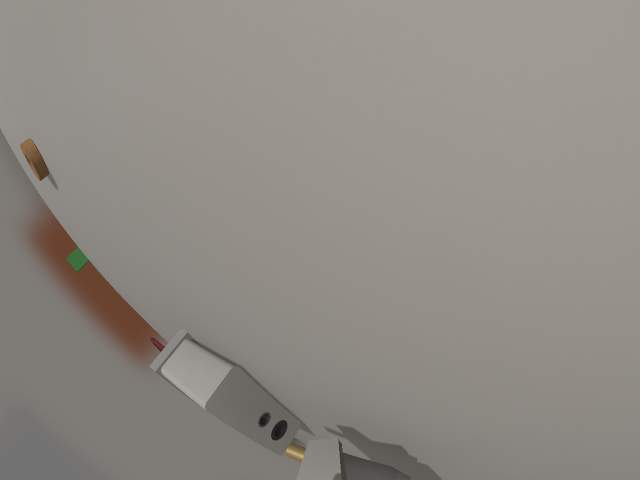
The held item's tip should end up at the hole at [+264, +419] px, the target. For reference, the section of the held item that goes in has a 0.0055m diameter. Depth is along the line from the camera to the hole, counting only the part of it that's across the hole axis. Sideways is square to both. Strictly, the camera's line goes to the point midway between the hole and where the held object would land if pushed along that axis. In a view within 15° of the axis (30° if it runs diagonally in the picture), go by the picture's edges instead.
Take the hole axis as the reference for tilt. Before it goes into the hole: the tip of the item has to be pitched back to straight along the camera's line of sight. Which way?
Away from the lens
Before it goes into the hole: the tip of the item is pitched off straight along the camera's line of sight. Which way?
Toward the lens
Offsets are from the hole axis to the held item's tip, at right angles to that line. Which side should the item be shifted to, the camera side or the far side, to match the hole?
The far side, 15.1 mm.
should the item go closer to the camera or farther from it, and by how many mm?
farther from the camera, 15.1 mm
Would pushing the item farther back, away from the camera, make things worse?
No
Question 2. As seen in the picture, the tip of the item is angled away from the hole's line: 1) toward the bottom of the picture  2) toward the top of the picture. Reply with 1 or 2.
1
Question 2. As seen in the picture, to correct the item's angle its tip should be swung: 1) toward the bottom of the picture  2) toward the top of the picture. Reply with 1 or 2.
2
